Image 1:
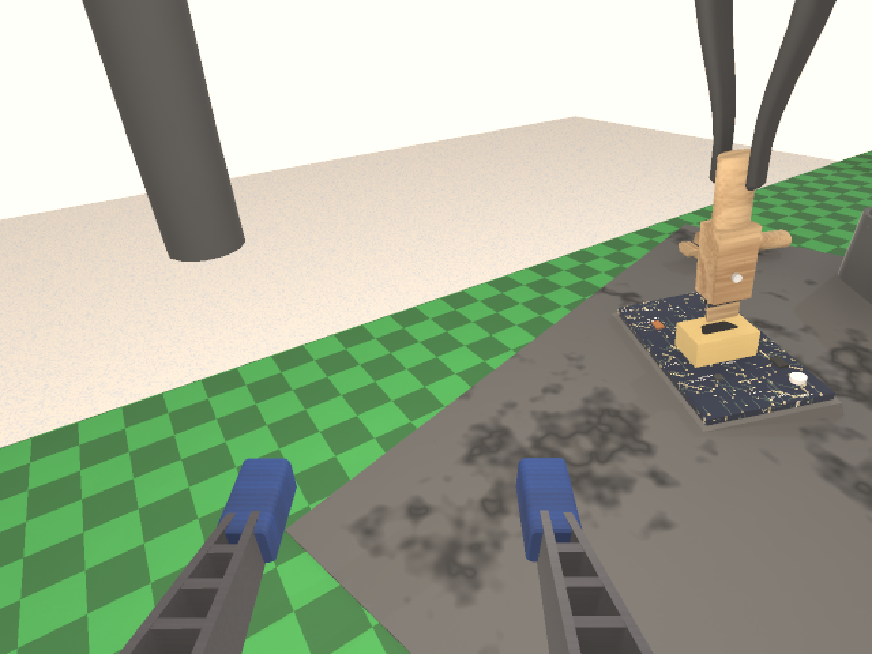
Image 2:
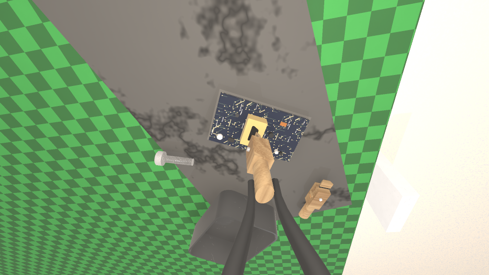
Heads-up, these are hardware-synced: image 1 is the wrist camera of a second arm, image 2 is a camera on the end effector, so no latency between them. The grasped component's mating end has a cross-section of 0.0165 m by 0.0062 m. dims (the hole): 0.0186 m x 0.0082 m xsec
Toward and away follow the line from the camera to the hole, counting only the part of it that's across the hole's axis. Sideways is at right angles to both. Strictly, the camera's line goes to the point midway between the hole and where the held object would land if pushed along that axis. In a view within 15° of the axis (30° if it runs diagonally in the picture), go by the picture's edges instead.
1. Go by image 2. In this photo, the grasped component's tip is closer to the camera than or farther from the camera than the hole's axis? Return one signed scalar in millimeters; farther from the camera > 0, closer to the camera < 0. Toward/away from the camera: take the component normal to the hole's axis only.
4
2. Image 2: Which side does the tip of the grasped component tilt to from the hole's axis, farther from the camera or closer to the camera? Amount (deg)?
0°
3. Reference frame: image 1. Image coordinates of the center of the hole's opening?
(717, 327)
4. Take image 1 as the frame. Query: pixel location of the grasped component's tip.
(719, 316)
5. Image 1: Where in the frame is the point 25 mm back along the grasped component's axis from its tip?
(724, 272)
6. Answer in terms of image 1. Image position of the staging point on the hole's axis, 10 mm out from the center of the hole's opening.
(719, 310)
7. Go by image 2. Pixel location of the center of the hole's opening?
(253, 134)
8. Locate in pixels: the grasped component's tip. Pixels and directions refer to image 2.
(256, 138)
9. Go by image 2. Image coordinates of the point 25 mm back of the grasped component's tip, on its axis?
(258, 151)
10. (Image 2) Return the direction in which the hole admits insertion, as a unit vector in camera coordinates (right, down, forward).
[0.01, -0.46, 0.89]
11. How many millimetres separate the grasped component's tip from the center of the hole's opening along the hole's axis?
3 mm
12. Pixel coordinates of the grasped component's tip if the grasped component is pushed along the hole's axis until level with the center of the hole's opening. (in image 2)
(256, 137)
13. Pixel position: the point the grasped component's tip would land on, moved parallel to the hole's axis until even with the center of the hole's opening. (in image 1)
(718, 321)
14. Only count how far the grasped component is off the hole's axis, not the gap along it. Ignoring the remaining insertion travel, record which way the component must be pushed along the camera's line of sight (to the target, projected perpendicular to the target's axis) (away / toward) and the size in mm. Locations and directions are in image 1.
Toward, 5 mm
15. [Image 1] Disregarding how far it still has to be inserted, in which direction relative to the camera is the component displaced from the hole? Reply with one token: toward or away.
away
